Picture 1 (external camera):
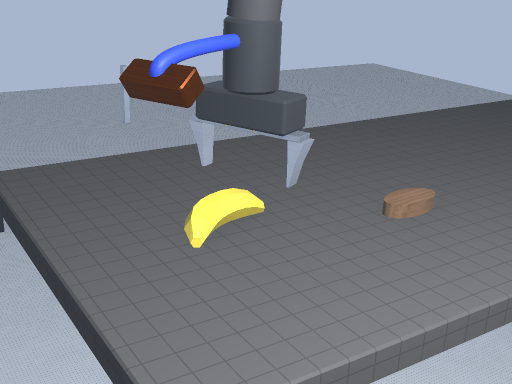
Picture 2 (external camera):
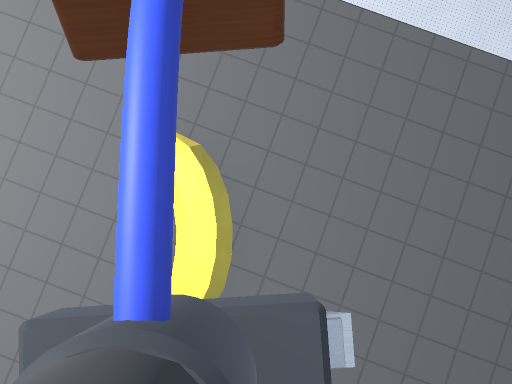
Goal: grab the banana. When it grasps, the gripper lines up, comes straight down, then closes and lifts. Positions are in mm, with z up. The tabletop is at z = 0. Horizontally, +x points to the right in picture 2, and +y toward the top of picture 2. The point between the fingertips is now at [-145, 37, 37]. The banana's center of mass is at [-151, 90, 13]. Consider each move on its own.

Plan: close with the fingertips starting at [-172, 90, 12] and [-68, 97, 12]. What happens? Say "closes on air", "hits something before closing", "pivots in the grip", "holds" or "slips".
holds

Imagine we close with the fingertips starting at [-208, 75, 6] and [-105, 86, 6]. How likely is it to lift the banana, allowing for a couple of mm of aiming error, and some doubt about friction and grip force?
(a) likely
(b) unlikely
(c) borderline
a

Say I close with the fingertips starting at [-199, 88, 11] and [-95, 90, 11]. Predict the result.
It's held firmly, and lifts cleanly.
